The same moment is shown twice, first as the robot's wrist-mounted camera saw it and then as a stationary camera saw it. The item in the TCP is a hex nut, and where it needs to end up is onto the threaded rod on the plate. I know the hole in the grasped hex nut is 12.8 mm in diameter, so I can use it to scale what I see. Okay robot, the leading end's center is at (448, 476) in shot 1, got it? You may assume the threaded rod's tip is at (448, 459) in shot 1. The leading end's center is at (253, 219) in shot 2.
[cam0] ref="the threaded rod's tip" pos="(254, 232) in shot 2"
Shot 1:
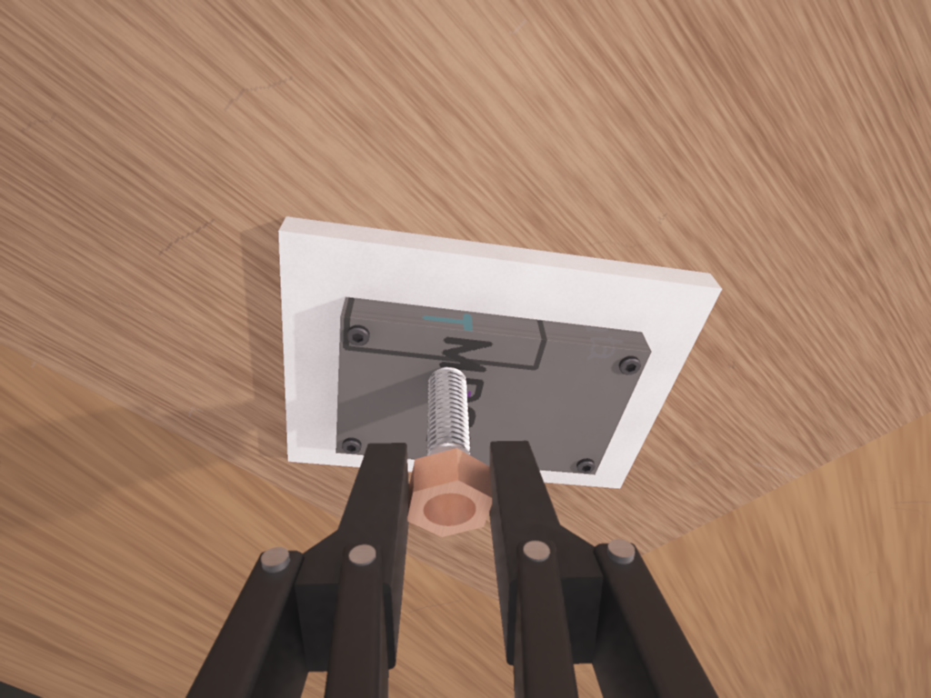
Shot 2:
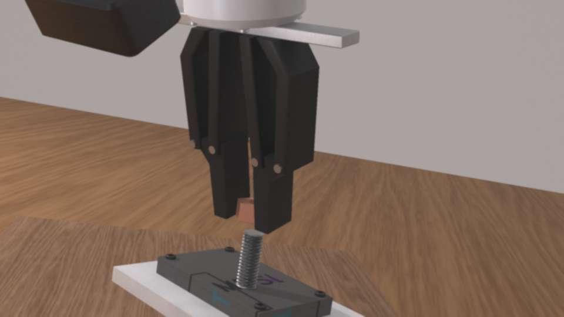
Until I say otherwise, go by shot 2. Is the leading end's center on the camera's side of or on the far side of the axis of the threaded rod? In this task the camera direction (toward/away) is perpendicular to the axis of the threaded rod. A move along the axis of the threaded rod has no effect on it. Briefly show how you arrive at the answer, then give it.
Shot 2: leading end at (253, 219), threaded rod at (254, 232)
Shot 1: leading end at (448, 476), threaded rod at (448, 459)
Let g be the gap along the axis, d the offset away from shot 2's camera, and s the offset to the right in shot 2
s ≈ -1.3 mm
In shot 2 it looks 7.0 mm out along the axis: 0.96 g + 0.27 d = 7.0
In shot 1 it looks 0.0 mm across the axis (right is positive): 0.61 d - 0.79 s = 0.0
Solving: g = 7.8 mm, d = -1.7 mm
Answer: camera's side

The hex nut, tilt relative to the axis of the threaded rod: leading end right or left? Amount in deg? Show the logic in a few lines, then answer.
Leading end at (253, 219)
10 mm back along its center line: (255, 202)
If it were straight, that would be at (256, 202)
The difference has a component of 0.2 px left
At about 1.78 px/mm, that's 0.2 / 1.78 = 0.1 mm
Its tail end leans asin(0.1 / 10) = 1° that way, so its leading end points right
Answer: 1° right
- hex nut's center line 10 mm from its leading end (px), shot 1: (449, 509)
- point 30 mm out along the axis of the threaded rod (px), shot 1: (449, 560)
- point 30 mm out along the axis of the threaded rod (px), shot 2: (261, 181)
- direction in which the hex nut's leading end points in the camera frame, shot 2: [-0.13, 0.98, 0.16]
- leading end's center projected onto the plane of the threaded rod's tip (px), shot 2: (251, 232)
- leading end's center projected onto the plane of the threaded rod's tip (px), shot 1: (448, 454)
